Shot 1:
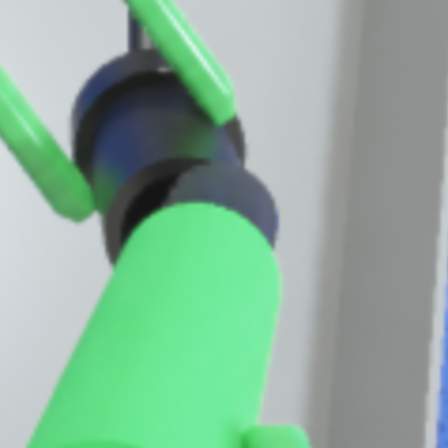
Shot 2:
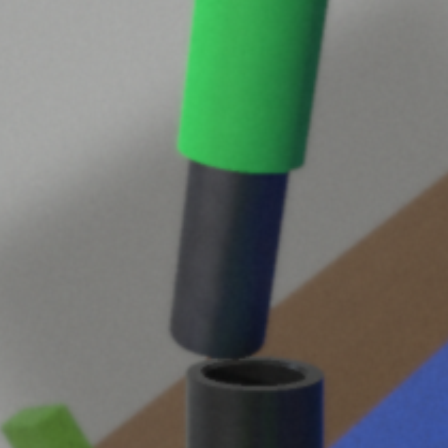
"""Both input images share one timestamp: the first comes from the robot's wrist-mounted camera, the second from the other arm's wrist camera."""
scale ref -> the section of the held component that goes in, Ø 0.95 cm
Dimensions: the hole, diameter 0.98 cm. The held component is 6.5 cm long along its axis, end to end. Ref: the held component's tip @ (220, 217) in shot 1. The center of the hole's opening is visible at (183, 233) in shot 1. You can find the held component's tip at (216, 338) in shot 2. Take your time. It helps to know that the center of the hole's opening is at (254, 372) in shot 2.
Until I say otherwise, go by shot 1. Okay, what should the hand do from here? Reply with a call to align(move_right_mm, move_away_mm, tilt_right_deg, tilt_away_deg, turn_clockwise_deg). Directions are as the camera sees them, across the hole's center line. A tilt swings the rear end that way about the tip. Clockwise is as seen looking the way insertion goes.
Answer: align(-3.4, 1.7, 10, 10, 0)
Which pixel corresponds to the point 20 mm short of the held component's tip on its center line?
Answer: (196, 289)
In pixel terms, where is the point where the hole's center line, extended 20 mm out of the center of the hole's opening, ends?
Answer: (213, 336)
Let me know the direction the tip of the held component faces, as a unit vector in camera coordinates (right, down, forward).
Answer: [0.20, -0.03, 0.98]
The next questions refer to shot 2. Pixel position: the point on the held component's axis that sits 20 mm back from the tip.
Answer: (242, 140)
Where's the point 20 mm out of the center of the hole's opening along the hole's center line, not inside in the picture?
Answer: (255, 168)
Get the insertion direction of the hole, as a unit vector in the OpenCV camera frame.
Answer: [0.00, 1.00, 0.05]
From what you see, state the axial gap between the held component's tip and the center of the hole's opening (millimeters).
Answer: 3.5
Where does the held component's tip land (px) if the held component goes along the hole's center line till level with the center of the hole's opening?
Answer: (216, 373)
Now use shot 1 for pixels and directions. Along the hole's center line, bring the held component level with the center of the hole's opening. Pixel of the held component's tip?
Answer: (215, 202)
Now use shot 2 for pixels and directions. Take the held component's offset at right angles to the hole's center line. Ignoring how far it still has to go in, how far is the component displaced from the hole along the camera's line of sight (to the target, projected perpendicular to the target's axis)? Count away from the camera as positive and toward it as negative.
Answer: -0.8 mm
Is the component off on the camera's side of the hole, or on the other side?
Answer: the camera's side
